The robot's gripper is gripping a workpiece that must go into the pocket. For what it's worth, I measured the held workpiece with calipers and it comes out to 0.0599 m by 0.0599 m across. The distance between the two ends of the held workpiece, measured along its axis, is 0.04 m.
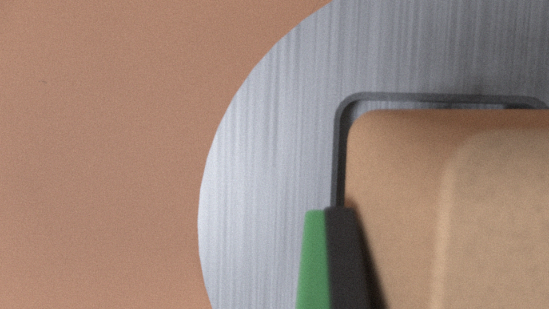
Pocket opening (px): (436, 199)
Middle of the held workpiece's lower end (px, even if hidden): (462, 234)
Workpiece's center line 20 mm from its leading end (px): (524, 273)
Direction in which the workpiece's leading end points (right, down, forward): [-0.12, -0.18, 0.98]
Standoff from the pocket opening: 26 mm
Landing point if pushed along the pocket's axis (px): (428, 209)
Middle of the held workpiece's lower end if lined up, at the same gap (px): (472, 221)

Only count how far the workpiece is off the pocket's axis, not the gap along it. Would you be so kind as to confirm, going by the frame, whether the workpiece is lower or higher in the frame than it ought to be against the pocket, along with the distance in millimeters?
Lower, 3 mm

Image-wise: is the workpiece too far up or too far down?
Too far down

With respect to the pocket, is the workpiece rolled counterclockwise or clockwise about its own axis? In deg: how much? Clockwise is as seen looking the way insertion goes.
Counterclockwise, 1°

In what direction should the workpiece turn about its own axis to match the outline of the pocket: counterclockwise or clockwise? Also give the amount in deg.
Clockwise, 1°

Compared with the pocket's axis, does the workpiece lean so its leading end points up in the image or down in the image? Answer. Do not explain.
Up

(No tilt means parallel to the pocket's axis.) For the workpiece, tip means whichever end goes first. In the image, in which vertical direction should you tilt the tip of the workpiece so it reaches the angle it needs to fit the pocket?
Down

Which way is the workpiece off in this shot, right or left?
It's off to the left.

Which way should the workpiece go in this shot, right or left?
It should go right.

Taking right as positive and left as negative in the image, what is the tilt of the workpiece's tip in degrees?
-12°

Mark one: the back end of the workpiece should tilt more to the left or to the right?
left
